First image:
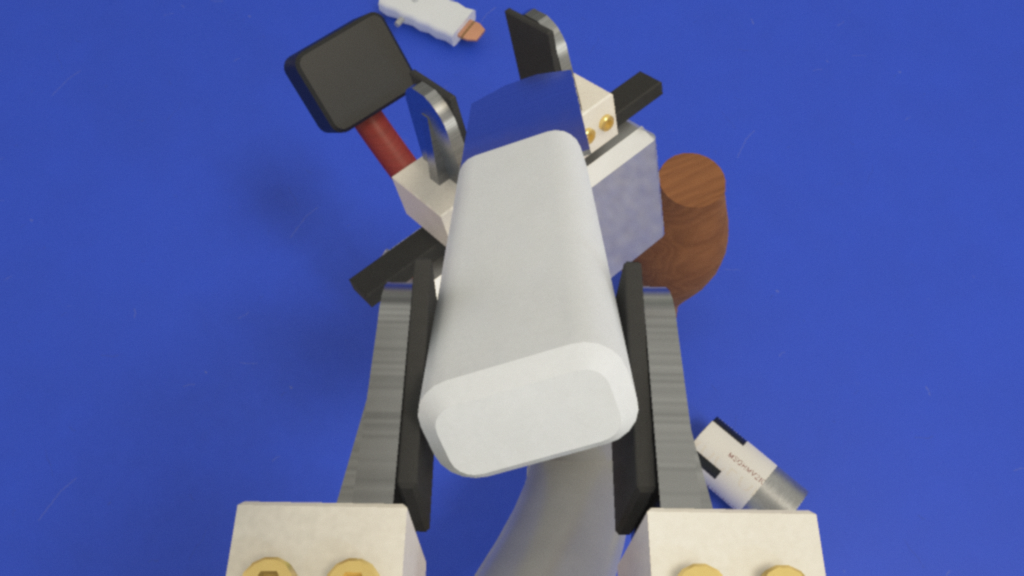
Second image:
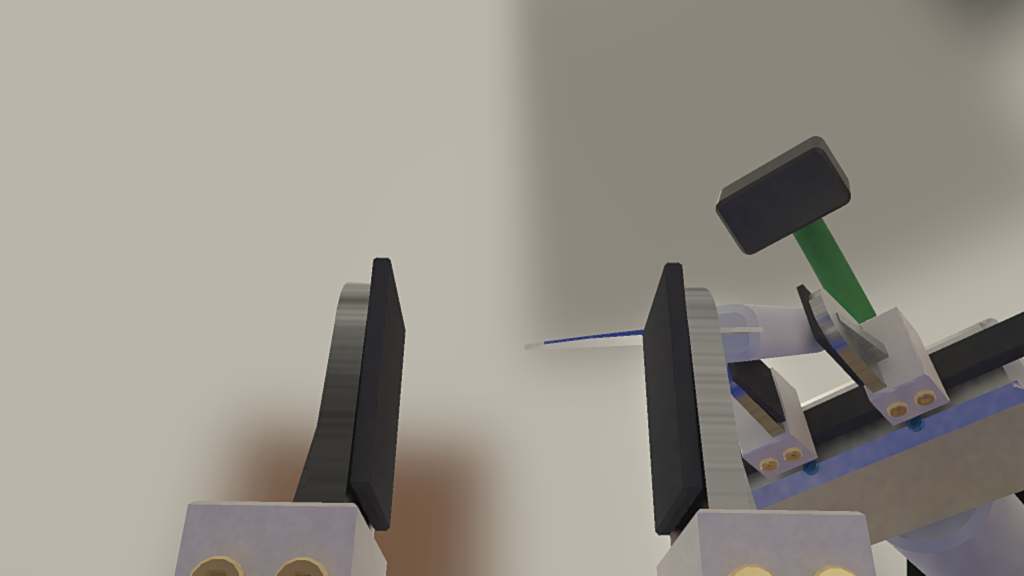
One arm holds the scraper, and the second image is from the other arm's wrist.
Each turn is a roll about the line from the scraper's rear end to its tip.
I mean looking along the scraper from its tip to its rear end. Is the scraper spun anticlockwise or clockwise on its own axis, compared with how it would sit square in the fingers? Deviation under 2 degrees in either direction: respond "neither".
Clockwise
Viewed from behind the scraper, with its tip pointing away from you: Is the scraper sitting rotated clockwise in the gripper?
No
